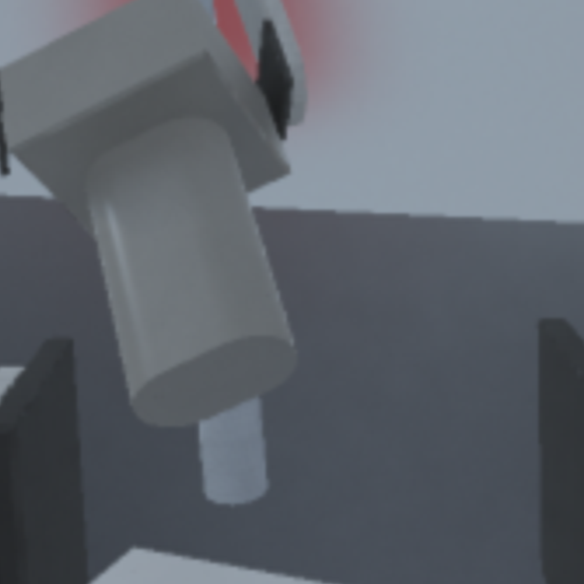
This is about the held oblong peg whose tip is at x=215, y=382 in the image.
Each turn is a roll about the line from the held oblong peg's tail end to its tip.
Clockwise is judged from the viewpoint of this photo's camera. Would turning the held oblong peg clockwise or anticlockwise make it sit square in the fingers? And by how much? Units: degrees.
29° clockwise

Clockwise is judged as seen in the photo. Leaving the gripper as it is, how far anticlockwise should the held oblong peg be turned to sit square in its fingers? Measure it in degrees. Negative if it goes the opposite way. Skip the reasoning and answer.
-29

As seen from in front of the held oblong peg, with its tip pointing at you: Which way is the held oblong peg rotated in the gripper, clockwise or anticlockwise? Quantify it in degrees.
29° anticlockwise

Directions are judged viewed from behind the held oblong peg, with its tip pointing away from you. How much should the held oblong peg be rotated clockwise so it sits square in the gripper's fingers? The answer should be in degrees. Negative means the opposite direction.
-29
